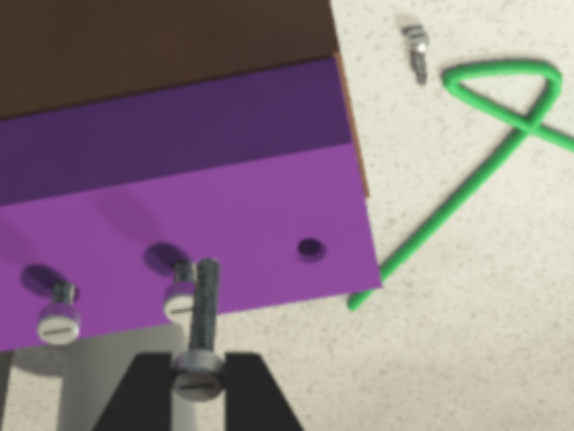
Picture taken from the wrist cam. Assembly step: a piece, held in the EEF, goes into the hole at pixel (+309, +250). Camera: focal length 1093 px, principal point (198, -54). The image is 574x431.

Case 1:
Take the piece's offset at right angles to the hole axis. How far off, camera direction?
14.0 mm too close to the camera.
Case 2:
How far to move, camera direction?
14.0 mm away from the camera.
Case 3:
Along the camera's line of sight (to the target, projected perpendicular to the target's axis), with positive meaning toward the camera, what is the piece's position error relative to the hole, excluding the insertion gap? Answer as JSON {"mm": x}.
{"mm": 14.0}
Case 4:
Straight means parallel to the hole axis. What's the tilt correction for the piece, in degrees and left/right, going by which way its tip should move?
5° left
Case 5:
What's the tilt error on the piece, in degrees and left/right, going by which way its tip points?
5° right
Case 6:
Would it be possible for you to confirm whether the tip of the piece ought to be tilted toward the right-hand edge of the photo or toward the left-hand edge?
It ought to be tilted toward the left-hand edge.
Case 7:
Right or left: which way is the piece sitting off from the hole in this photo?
left
